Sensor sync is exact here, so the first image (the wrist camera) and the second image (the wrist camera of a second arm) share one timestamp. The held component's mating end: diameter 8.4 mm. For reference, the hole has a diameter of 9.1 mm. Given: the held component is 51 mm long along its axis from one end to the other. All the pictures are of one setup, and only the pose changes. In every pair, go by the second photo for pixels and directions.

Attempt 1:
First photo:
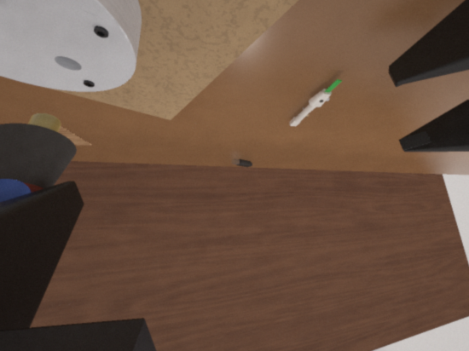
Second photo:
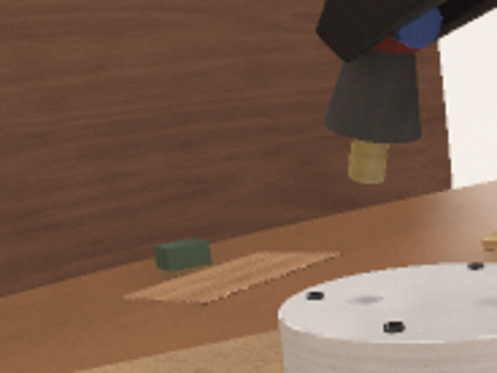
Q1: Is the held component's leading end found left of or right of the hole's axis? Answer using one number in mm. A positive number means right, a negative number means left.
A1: +3.0
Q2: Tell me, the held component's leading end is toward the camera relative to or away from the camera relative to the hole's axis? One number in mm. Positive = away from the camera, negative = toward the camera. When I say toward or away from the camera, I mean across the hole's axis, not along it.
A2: -1.8
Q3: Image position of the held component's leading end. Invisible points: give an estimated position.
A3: [365, 177]
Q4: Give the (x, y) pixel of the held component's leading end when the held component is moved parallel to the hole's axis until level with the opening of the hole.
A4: [377, 300]
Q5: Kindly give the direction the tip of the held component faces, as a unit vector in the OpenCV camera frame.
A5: [-0.06, 0.82, 0.57]

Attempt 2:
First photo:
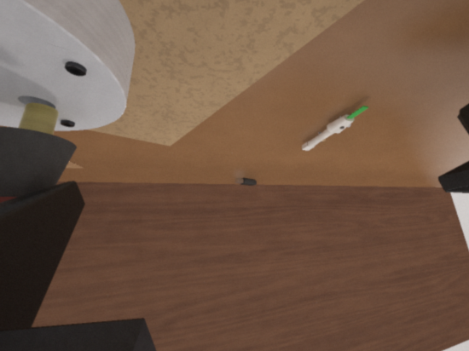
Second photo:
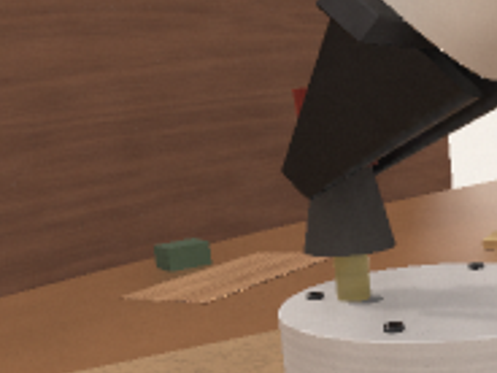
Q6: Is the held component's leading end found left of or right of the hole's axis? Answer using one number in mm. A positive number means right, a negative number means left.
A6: -2.6
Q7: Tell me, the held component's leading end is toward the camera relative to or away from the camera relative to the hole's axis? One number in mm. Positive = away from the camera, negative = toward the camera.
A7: +2.3
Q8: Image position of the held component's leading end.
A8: [354, 298]
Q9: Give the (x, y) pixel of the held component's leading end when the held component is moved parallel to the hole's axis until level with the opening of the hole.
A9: [354, 298]
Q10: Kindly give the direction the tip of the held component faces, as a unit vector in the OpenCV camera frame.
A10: [0.12, 0.95, 0.28]

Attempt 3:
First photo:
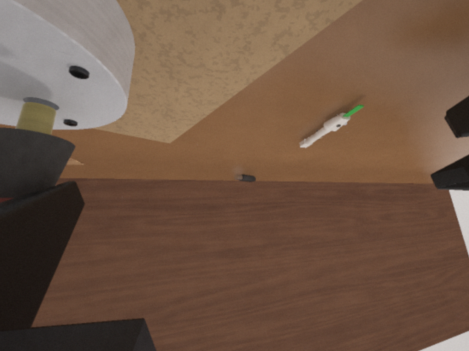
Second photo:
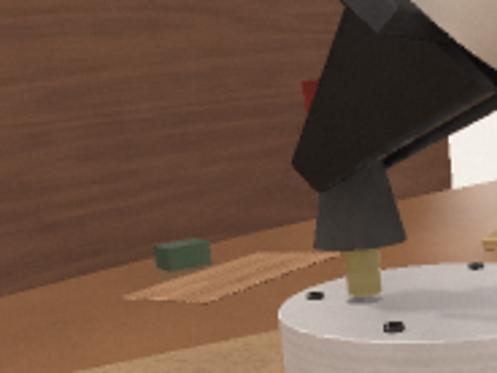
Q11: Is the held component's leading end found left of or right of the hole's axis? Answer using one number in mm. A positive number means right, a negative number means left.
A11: +0.1
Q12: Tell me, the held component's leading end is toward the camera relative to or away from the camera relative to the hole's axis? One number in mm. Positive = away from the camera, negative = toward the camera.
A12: -0.2
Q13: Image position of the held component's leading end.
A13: [364, 293]
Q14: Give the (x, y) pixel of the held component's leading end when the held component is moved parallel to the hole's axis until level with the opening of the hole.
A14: [365, 300]
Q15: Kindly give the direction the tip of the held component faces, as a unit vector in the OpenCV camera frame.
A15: [0.13, 0.95, 0.28]

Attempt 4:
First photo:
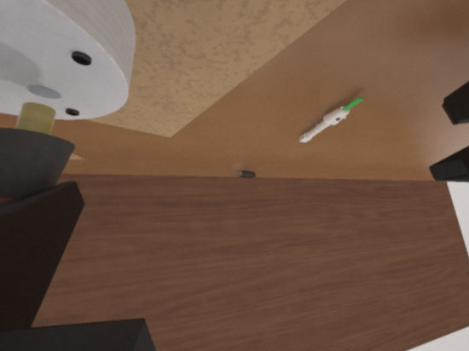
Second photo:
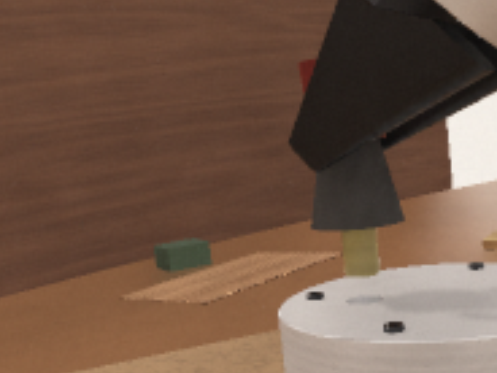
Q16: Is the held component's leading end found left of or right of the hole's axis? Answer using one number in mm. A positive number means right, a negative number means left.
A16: 0.0
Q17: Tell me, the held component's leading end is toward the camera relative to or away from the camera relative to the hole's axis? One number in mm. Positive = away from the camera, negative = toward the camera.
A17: 0.0
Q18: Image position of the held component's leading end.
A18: [362, 274]
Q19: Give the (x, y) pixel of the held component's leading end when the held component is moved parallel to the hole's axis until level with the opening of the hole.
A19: [364, 299]
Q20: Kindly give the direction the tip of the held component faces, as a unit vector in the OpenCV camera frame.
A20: [0.12, 0.95, 0.28]
